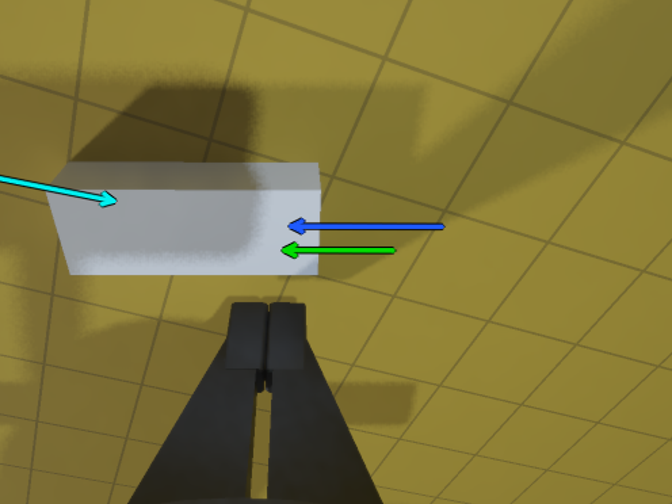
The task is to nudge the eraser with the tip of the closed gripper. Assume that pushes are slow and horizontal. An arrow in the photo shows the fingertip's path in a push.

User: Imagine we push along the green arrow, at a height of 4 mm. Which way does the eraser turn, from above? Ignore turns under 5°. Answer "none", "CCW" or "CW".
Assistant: CW

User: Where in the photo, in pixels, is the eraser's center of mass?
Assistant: (193, 218)

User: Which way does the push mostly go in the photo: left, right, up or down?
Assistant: left

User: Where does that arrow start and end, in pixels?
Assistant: From (393, 250) to (284, 250)
